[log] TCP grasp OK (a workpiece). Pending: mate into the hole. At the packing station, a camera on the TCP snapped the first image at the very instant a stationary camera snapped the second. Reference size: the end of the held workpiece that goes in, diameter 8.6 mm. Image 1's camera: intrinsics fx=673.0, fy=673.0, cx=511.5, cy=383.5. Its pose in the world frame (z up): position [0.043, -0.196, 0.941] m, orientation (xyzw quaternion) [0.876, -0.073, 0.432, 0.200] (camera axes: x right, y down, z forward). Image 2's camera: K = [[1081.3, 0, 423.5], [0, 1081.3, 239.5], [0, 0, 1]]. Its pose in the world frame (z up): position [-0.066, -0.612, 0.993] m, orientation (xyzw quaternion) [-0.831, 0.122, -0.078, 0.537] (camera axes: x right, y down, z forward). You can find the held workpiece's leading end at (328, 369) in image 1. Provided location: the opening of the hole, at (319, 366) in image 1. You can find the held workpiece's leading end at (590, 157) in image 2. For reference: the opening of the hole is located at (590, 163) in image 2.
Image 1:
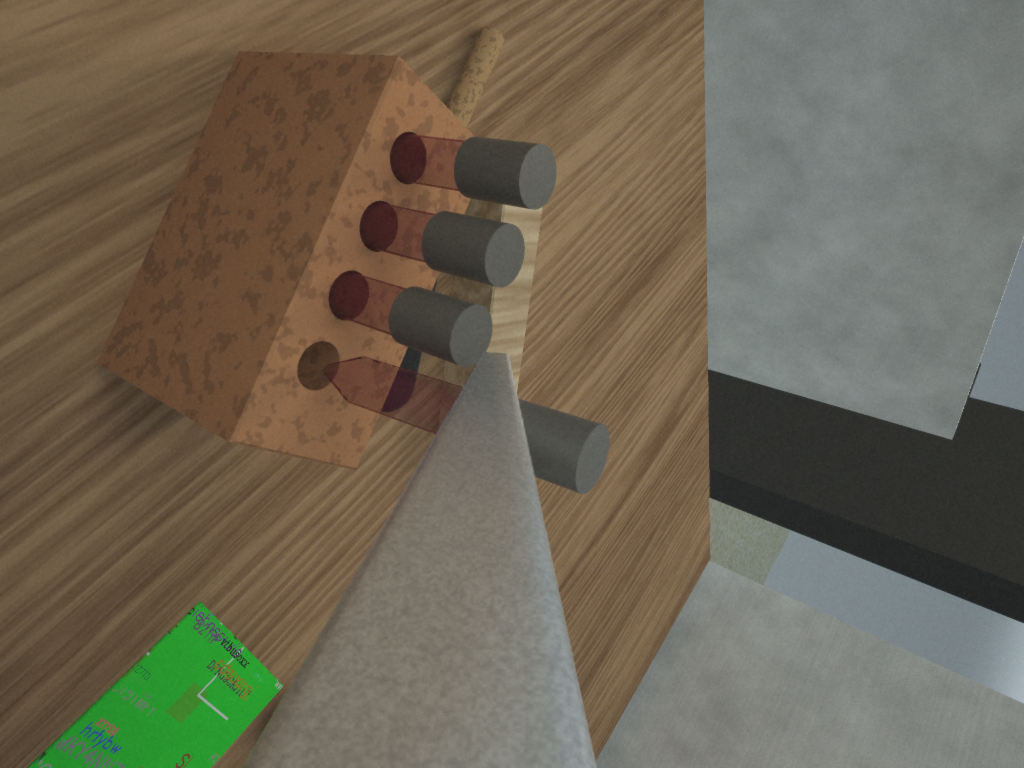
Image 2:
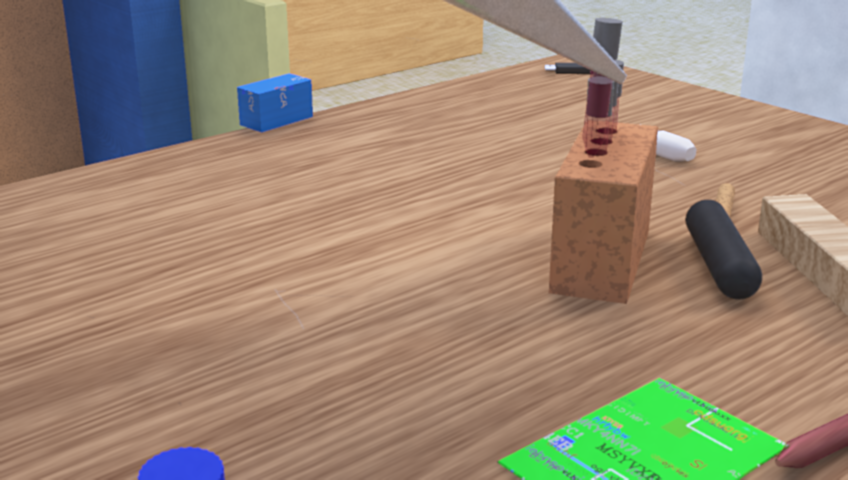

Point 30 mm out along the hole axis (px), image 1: (437, 417)
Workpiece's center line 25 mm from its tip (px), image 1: (435, 405)
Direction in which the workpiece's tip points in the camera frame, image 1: [-0.83, -0.25, 0.50]
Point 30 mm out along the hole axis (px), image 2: (595, 90)
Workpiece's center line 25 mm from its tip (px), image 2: (598, 95)
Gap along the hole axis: 2.7 mm
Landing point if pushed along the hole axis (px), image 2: (590, 163)
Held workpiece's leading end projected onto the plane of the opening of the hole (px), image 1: (318, 365)
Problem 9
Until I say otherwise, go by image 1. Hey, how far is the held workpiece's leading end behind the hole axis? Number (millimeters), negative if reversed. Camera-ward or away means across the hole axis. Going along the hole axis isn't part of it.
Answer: -0.1
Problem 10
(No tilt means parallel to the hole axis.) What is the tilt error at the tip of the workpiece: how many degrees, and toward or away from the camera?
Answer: 3° toward the camera
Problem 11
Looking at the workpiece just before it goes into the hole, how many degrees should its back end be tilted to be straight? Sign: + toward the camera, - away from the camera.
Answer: +3°
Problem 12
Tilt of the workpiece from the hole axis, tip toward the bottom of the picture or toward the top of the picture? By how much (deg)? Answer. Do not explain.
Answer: Down, 3°
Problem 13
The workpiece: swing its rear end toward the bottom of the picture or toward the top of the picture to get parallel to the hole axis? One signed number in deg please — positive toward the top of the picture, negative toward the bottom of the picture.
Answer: -3
